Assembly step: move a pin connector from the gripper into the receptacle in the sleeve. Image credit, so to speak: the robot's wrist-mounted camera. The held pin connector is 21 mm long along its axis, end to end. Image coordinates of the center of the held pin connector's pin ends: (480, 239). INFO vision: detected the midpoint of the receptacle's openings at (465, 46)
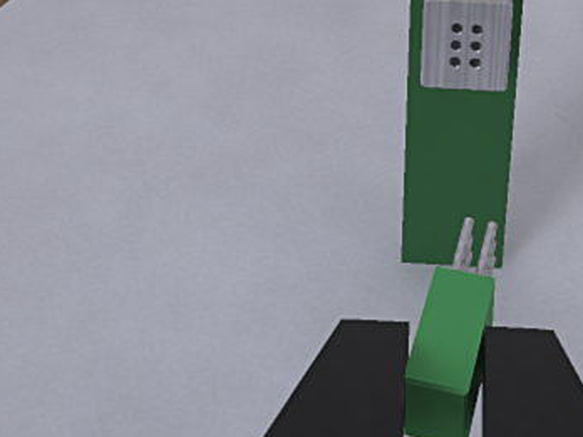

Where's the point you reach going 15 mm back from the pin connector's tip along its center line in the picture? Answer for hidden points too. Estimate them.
(448, 360)
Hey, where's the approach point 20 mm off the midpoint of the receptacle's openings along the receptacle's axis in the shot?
(462, 146)
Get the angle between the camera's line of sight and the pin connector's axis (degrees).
50
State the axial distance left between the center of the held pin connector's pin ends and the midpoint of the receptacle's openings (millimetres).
28.1
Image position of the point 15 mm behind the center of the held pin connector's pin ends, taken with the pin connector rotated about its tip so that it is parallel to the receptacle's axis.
(479, 351)
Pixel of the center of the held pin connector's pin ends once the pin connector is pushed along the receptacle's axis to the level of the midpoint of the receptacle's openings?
(481, 84)
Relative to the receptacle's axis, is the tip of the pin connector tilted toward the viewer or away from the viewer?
Toward
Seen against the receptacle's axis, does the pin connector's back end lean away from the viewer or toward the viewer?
Away
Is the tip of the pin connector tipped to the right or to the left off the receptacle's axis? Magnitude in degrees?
11° right
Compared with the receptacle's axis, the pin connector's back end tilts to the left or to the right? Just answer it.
Left
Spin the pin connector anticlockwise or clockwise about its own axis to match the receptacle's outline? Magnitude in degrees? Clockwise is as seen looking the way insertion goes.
1° clockwise
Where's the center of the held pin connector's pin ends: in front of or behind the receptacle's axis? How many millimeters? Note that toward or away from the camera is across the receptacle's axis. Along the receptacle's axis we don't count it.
5.8 mm behind
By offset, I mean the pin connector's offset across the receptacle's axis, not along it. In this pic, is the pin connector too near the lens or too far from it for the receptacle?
Too far
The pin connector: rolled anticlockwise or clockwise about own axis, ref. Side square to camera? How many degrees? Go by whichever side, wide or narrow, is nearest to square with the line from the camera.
8° anticlockwise
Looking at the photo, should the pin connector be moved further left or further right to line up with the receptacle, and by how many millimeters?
Further left, 2.1 mm
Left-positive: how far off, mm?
-2.1 mm
